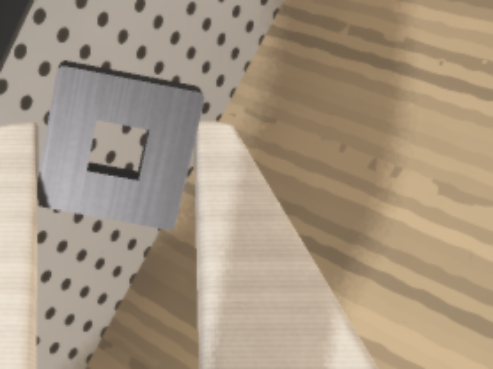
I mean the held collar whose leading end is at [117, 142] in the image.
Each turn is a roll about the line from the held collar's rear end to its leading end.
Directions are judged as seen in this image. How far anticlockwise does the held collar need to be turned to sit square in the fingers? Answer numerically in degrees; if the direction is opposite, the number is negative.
11
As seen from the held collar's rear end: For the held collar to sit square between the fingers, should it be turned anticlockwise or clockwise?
anticlockwise
